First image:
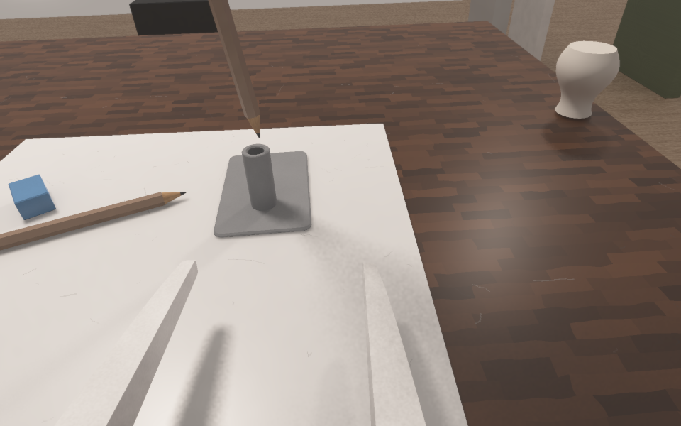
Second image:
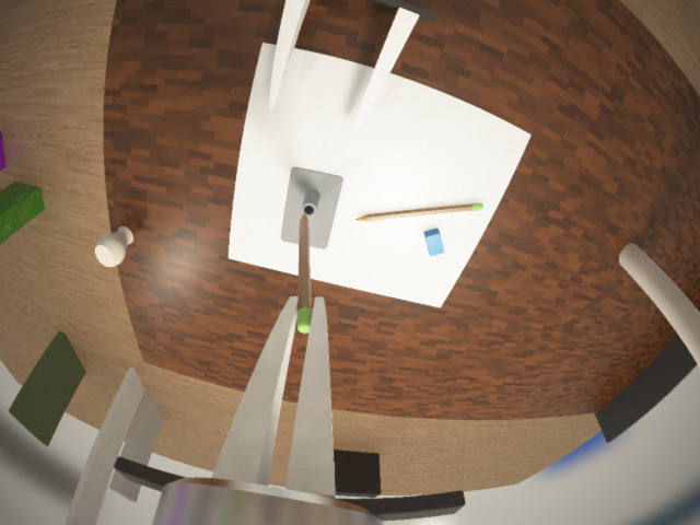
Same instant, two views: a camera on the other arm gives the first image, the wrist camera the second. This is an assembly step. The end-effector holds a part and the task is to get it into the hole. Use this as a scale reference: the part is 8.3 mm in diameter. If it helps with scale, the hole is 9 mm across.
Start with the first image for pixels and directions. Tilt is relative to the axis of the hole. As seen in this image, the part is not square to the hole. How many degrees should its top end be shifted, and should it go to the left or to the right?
7.4 degrees, to the right

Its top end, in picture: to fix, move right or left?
right

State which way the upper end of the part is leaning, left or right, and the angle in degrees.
Left, 7.4 degrees

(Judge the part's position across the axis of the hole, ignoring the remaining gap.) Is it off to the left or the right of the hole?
right
